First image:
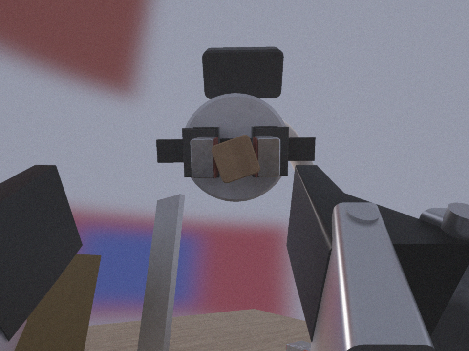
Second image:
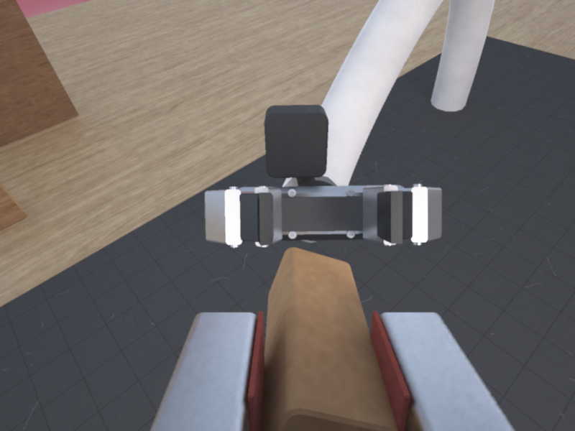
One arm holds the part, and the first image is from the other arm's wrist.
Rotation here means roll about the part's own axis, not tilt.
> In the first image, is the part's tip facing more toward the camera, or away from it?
toward
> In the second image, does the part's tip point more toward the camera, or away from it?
away
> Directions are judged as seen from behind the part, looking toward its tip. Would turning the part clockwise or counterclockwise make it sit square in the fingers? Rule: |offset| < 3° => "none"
counterclockwise
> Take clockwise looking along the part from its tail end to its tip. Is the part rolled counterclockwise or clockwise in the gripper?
clockwise
